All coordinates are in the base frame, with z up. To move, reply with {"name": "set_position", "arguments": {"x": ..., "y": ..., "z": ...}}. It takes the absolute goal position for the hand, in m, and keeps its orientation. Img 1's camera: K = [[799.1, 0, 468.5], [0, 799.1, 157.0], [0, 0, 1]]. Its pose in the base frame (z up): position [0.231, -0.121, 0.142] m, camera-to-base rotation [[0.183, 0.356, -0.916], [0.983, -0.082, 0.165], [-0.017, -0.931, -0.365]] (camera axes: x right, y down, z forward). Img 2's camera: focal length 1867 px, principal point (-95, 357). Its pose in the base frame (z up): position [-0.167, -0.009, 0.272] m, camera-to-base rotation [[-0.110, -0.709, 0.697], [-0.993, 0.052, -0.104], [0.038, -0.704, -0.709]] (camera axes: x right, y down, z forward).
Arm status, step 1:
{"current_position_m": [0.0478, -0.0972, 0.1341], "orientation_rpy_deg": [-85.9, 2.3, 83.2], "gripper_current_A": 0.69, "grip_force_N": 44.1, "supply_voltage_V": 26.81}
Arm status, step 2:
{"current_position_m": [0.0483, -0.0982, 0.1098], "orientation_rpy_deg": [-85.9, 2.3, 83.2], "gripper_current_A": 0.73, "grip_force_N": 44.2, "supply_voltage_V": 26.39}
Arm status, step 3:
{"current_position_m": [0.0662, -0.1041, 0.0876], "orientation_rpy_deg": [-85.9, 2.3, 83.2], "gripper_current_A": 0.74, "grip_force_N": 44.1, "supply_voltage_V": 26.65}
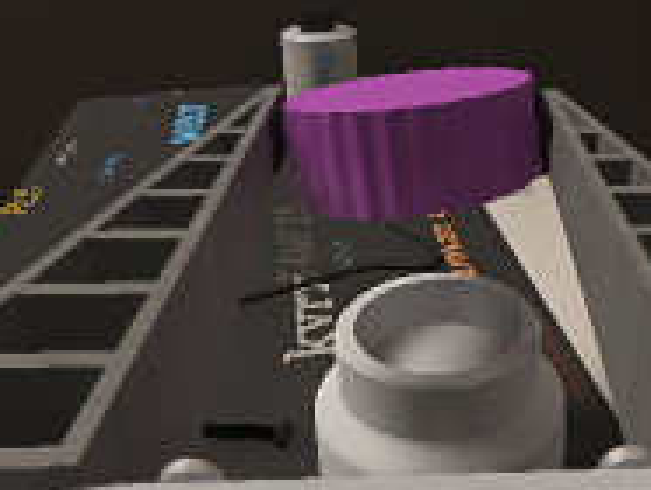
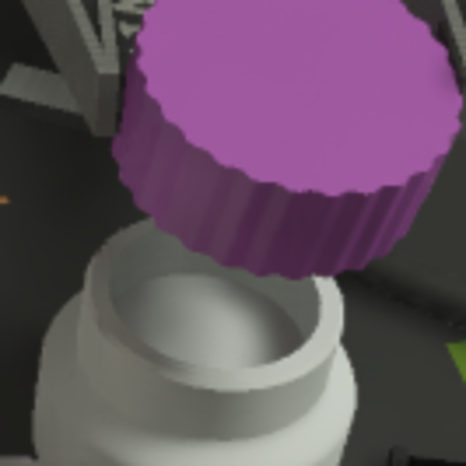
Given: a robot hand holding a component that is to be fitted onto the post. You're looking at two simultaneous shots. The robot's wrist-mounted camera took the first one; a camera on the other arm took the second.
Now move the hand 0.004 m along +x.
{"name": "set_position", "arguments": {"x": 0.0702, "y": -0.1041, "z": 0.0876}}
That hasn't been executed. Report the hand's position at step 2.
[0.0483, -0.0982, 0.1098]
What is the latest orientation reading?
[-85.9, 2.3, 83.2]
